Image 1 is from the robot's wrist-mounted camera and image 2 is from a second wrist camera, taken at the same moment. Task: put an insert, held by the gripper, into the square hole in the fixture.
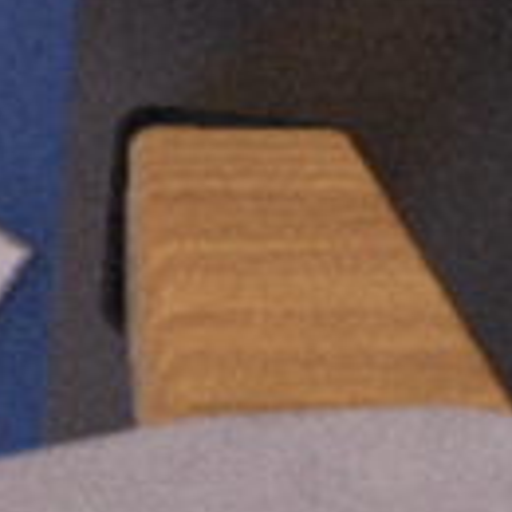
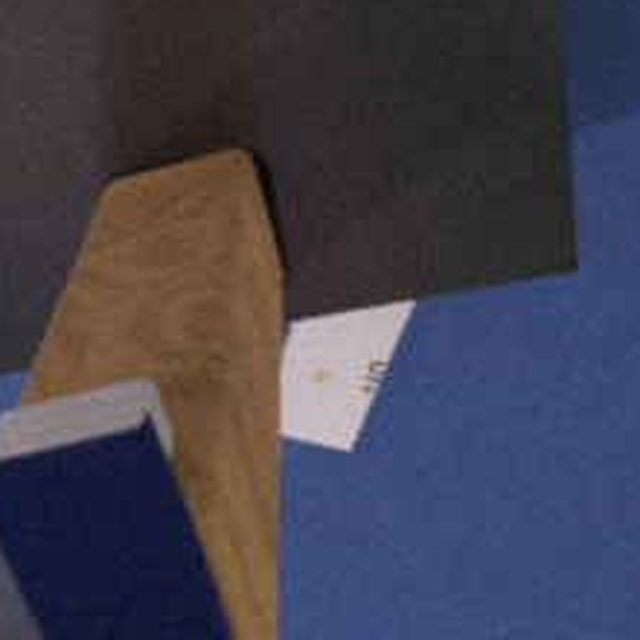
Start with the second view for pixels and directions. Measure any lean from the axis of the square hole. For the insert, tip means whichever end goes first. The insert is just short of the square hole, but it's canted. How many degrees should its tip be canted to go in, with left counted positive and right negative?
+4°
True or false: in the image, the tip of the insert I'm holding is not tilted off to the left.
True
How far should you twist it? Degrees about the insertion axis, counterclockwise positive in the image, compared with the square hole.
-4
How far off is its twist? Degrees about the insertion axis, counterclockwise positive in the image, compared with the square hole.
+4
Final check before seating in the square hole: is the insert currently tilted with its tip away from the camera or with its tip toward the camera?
It is tilted with its tip 9° away from the camera.
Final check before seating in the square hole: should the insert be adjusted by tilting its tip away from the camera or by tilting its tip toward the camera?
It should be adjusted by tilting its tip 9° toward the camera.
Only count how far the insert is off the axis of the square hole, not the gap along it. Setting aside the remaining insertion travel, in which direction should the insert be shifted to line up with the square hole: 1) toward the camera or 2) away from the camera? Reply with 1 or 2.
2
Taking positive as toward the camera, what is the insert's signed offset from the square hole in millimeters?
+1.1 mm
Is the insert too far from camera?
No
